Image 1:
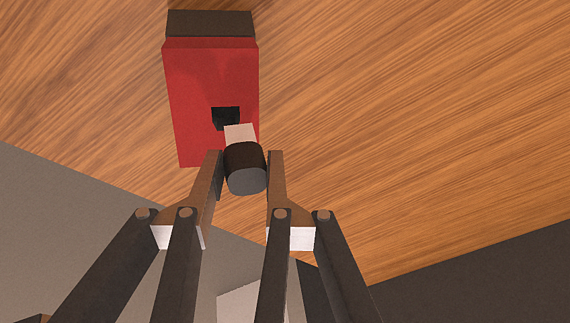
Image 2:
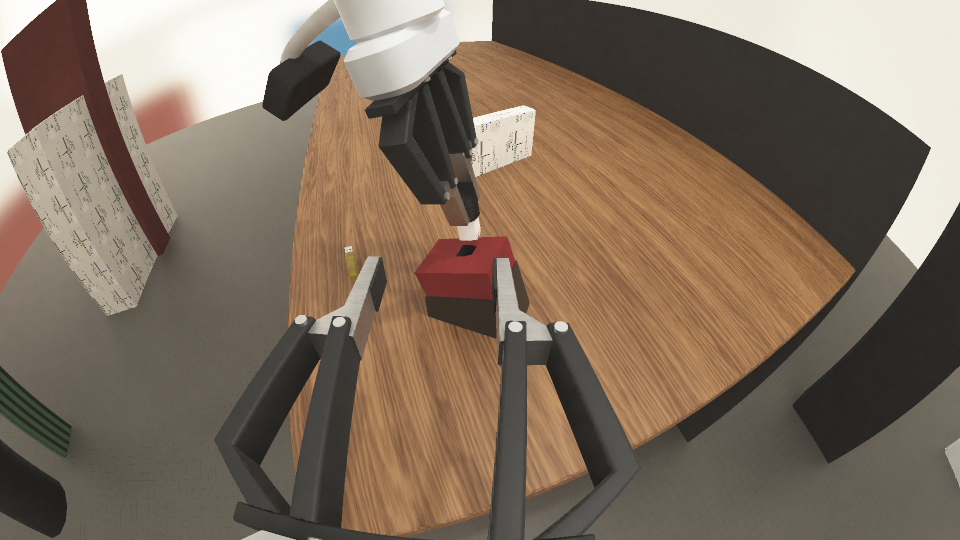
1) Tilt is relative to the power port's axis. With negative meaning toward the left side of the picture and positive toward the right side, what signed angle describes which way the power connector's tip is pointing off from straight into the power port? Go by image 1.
-2°
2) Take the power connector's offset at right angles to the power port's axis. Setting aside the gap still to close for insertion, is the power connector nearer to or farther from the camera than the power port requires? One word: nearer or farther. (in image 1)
farther
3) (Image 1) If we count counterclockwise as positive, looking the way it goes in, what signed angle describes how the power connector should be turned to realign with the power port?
-4°
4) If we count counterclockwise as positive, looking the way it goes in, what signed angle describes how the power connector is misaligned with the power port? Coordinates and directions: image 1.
4°
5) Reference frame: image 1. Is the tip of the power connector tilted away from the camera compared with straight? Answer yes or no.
no
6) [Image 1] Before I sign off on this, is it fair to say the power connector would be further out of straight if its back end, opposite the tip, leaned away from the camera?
Yes
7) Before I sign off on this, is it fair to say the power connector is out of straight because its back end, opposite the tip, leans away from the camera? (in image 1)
Yes
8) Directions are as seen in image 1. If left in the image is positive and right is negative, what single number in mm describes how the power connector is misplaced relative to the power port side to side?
-6 mm
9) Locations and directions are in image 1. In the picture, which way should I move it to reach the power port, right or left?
left
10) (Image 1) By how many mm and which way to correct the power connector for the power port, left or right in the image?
6 mm left
